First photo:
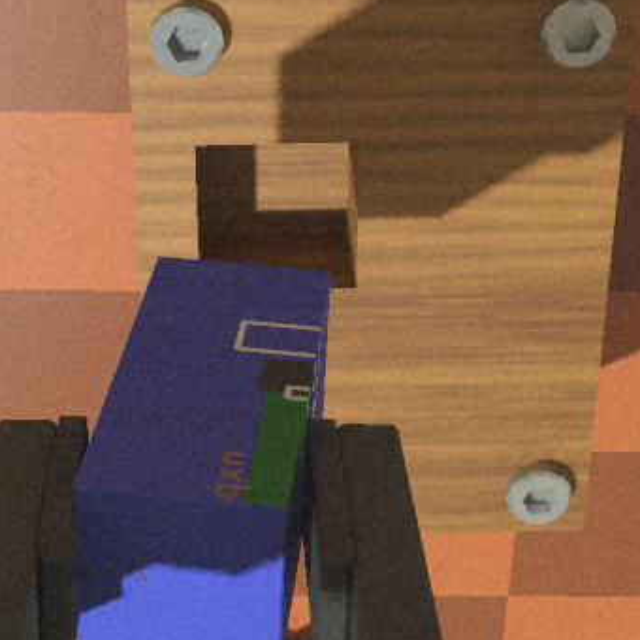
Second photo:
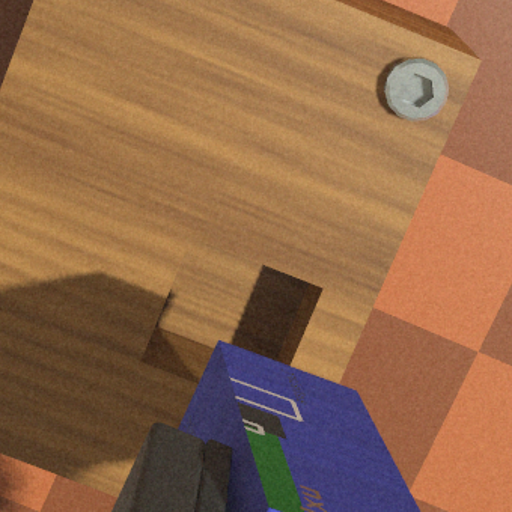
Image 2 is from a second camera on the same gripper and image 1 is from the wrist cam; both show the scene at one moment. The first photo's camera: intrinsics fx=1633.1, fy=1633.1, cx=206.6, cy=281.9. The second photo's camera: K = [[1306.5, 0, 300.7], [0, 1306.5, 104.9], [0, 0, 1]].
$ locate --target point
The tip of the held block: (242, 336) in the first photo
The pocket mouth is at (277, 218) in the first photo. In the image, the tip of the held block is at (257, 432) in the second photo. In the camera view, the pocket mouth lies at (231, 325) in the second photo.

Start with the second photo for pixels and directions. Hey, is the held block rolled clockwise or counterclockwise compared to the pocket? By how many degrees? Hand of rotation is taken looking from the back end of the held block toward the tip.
2° clockwise
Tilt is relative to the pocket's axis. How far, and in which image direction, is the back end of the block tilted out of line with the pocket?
9° to the right
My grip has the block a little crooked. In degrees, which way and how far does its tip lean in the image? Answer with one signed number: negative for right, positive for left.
9°
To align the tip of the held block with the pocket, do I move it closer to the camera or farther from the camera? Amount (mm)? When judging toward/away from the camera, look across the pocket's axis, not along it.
1 mm closer
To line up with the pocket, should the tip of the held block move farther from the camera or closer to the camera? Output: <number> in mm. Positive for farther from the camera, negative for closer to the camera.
-1
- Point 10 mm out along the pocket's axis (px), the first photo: (281, 263)
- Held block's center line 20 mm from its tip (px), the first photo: (206, 476)
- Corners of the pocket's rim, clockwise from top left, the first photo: (195, 145), (359, 142), (356, 288), (199, 291)
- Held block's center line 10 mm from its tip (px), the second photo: (272, 481)
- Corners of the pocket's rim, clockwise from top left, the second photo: (191, 236), (323, 288), (270, 411), (140, 361)
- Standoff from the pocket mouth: 24 mm
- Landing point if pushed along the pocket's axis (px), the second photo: (262, 340)
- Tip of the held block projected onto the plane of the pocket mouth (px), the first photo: (237, 216)
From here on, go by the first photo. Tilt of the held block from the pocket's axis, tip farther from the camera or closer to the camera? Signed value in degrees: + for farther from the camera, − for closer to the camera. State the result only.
-2
